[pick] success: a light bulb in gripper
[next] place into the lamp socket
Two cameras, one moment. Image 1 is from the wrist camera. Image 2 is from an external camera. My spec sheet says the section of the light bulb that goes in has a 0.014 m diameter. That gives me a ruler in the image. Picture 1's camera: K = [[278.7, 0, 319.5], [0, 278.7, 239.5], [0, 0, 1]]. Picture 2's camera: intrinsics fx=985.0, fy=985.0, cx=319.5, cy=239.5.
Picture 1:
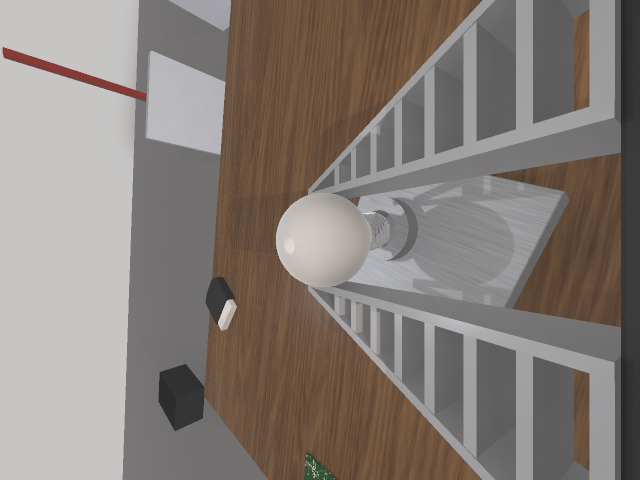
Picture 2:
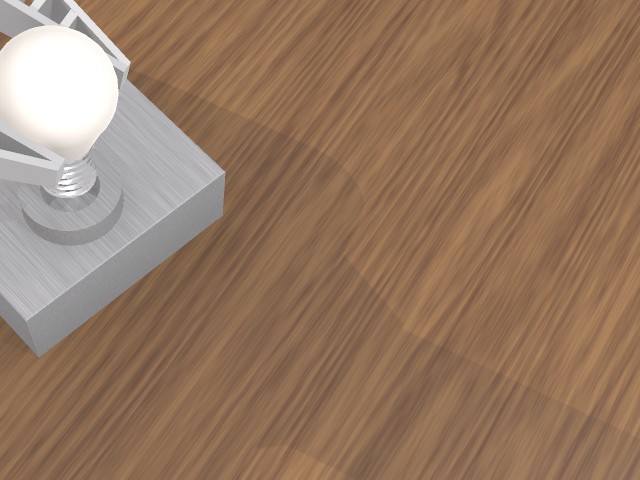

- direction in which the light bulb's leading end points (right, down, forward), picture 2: [-0.10, 0.58, 0.80]
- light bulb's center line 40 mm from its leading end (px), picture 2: (49, 58)
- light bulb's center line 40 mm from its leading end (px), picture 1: (301, 244)
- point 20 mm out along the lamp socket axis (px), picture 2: (61, 141)
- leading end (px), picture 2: (68, 177)
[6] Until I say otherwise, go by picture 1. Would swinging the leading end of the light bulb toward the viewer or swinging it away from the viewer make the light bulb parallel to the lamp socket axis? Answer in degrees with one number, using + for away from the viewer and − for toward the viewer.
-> -4
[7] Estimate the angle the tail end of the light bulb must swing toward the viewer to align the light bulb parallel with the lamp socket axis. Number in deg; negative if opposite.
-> -4
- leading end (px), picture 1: (374, 230)
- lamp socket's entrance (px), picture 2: (70, 186)
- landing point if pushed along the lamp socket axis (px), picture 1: (378, 230)
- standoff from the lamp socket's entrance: 3 mm
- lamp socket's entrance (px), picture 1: (377, 228)
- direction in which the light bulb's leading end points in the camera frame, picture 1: [0.65, -0.12, 0.75]
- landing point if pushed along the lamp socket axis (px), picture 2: (69, 183)
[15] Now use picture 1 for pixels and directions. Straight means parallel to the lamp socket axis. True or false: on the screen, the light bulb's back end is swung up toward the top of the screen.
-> False
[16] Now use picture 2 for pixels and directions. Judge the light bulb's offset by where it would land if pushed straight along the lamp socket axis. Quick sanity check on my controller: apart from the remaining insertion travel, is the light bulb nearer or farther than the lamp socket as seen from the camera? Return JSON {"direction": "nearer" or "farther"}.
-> {"direction": "farther"}
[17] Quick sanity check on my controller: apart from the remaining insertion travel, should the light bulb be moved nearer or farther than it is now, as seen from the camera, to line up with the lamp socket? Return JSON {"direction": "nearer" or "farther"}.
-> {"direction": "nearer"}
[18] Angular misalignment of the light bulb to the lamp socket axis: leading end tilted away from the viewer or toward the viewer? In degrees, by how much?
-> toward, 7°
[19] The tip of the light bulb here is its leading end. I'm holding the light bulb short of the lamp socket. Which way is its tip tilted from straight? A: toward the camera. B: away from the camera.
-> A
